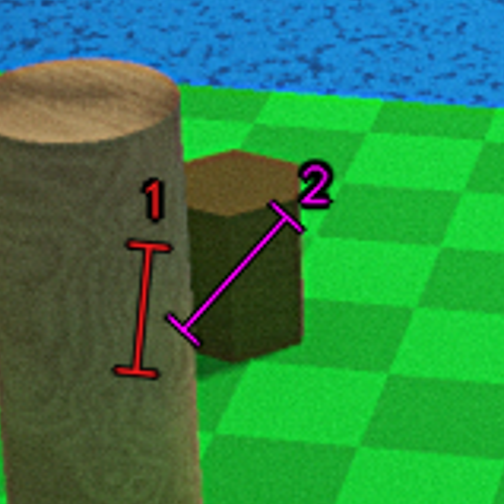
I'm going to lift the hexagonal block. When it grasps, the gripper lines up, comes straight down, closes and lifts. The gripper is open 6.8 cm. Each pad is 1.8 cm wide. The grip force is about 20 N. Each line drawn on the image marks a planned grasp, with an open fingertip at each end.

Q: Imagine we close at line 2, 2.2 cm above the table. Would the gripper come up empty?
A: No.
